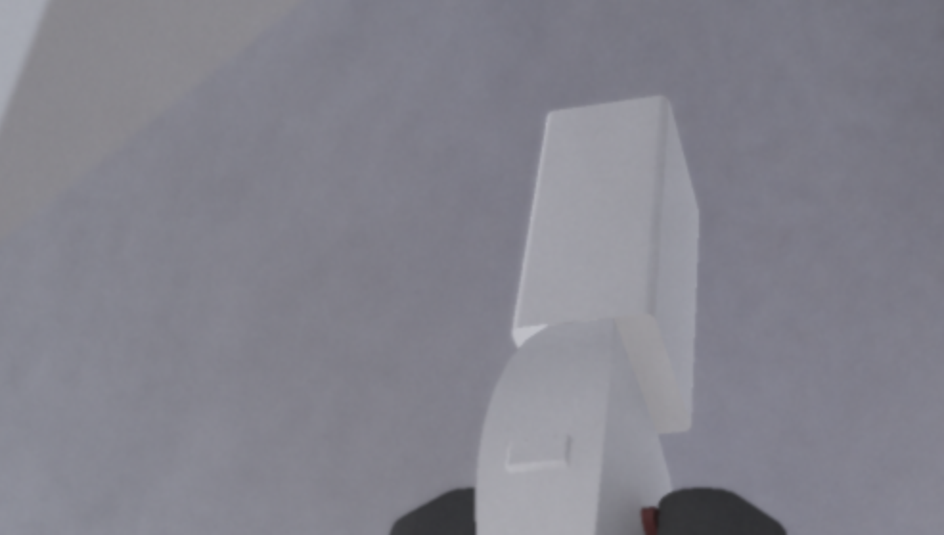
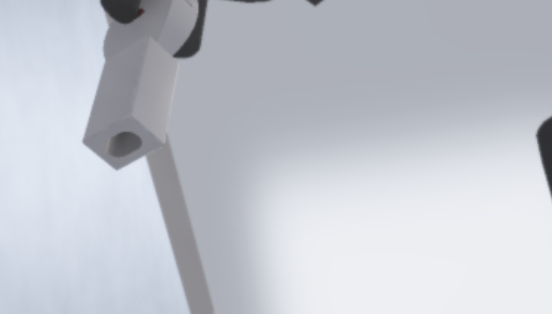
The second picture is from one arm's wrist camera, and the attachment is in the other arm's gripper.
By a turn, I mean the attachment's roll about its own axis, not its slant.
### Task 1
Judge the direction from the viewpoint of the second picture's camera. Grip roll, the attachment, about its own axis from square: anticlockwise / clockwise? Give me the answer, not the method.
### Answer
clockwise
